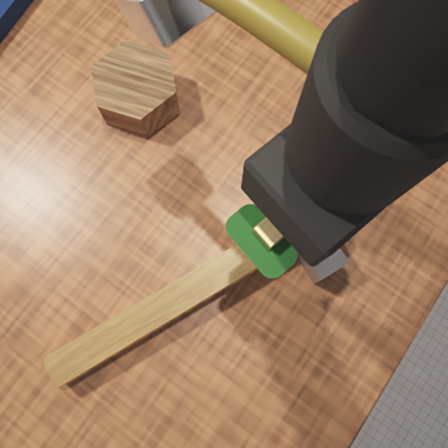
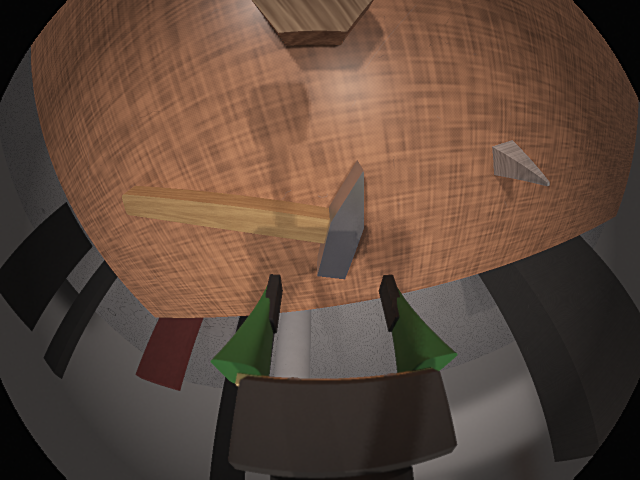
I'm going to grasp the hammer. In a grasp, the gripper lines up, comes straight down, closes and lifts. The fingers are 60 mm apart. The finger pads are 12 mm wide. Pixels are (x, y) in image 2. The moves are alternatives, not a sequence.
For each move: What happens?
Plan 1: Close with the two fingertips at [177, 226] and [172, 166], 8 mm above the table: It swings in the fingers, since they grip too far from its center of mass.
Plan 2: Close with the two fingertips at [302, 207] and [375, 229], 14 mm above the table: A finger hits the hammer on the way in.
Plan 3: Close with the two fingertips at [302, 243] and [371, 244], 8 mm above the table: It's held firmly, and lifts cleanly.
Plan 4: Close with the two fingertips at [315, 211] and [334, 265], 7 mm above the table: A finger hits the hammer on the way in.
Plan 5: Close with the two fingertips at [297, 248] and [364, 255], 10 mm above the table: It's held firmly, and lifts cleanly.
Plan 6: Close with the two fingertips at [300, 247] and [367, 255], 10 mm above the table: It's held firmly, and lifts cleanly.
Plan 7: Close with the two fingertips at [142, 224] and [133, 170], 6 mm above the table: It swings in the fingers, since they grip too far from its center of mass.
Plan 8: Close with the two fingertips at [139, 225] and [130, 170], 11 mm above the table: It swings in the fingers, since they grip too far from its center of mass.
